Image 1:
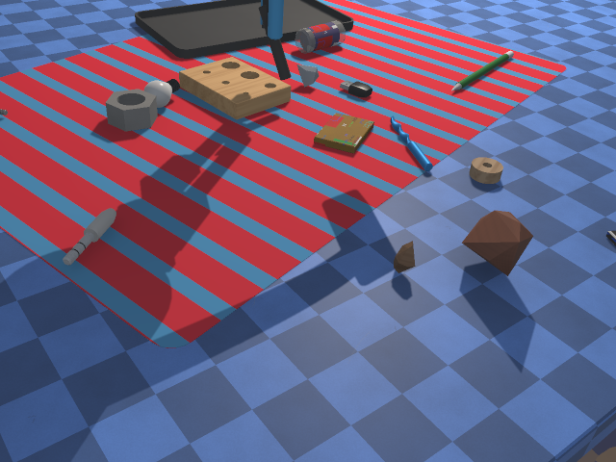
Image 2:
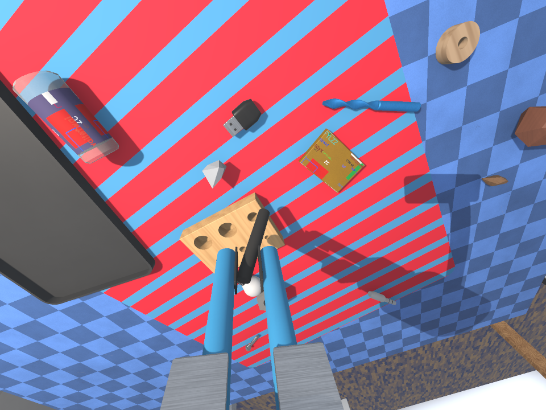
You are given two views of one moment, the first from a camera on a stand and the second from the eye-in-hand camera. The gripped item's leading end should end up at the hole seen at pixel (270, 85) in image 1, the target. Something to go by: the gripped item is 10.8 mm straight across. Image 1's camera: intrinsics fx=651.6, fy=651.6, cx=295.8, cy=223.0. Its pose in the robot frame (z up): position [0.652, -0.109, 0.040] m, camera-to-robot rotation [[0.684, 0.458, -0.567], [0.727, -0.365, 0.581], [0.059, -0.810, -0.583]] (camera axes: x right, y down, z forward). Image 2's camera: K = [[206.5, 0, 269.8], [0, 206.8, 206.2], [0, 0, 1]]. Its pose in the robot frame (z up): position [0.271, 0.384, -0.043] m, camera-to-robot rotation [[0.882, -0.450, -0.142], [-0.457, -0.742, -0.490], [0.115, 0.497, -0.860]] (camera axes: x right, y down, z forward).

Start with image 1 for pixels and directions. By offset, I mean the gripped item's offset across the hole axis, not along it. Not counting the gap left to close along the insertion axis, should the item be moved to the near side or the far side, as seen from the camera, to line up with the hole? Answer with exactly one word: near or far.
far
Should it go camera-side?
No.
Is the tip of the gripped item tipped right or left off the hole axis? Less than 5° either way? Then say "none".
right
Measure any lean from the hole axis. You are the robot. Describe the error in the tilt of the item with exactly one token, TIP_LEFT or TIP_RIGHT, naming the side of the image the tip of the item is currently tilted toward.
TIP_RIGHT
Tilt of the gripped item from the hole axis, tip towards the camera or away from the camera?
towards
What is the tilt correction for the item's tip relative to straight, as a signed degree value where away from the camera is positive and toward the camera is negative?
+14.2°
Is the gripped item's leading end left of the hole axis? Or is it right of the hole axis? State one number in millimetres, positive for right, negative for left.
14
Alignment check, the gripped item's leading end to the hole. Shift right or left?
left
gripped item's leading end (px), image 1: (285,78)
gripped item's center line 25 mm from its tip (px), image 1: (277,52)
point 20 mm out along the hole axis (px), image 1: (271,65)
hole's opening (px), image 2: (253,217)
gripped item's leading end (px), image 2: (264,212)
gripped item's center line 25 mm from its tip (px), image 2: (257,233)
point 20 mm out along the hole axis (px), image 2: (254,229)
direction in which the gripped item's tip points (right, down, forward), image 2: [0.21, -0.70, 0.68]
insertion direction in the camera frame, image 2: [-0.12, -0.50, 0.86]
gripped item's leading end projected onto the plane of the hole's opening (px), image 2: (263,206)
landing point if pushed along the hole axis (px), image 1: (285,89)
